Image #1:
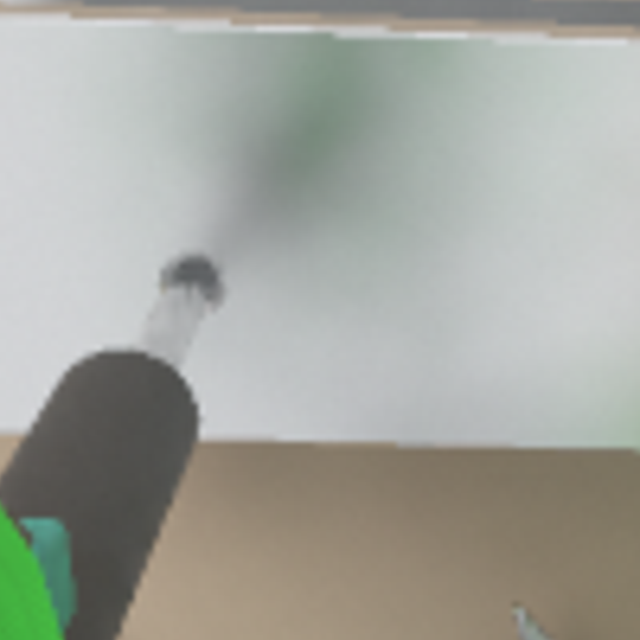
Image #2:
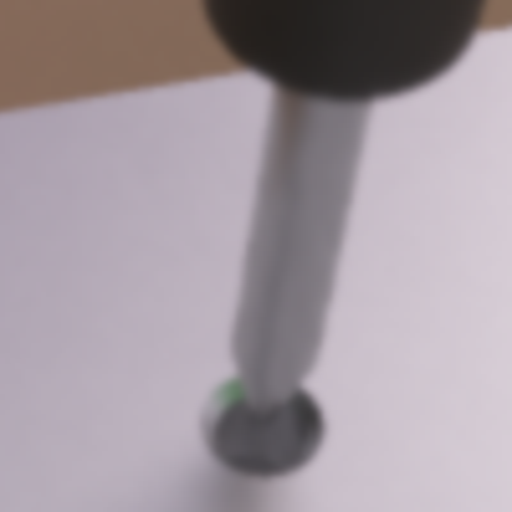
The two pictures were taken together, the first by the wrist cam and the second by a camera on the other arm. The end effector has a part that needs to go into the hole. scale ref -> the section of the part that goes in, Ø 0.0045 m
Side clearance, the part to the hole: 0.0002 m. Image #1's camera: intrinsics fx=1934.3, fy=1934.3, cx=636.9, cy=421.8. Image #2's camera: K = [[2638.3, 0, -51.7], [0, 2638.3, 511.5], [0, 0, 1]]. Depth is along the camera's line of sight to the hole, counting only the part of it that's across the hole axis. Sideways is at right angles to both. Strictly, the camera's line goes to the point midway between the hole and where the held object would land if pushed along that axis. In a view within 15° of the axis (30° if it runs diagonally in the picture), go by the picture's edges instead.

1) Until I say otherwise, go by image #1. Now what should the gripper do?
It's lined up and straight, so slide it straight in.
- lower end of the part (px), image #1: [192, 286]
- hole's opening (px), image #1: [193, 285]
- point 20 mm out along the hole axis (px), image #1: [154, 359]
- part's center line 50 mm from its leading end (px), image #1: [77, 512]
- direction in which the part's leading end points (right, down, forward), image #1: [-0.05, -0.38, 0.92]
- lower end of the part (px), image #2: [261, 422]
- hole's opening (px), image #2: [262, 424]
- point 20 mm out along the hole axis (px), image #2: [307, 184]
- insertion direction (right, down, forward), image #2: [0.00, 0.52, 0.86]
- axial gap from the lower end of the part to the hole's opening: 0 mm
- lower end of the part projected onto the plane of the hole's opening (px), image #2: [261, 423]
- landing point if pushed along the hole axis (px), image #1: [192, 285]
